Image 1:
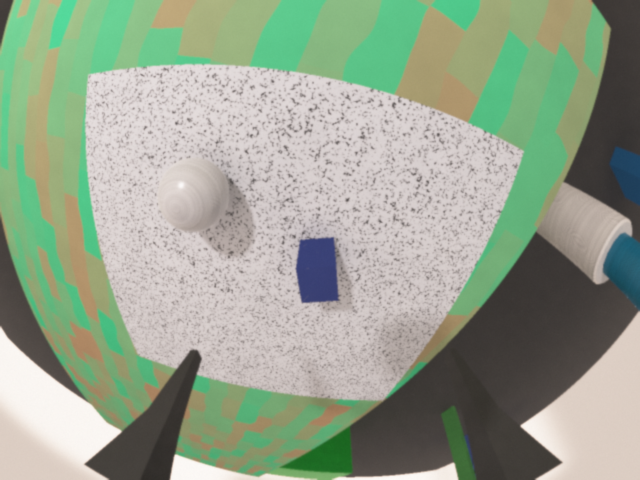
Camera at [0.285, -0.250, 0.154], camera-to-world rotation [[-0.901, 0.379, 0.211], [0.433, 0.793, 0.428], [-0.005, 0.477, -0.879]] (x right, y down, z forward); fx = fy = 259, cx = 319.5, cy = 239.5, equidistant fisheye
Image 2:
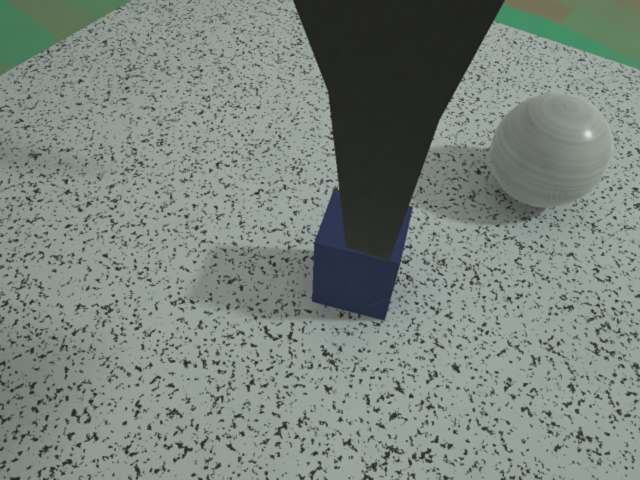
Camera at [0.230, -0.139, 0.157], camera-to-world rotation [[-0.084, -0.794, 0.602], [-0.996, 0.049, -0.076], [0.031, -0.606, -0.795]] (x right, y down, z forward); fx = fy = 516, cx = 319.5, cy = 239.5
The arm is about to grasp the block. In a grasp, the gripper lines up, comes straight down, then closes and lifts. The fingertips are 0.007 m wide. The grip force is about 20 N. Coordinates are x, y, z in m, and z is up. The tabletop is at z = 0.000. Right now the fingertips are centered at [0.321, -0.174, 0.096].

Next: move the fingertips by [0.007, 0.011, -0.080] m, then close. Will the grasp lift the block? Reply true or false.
true
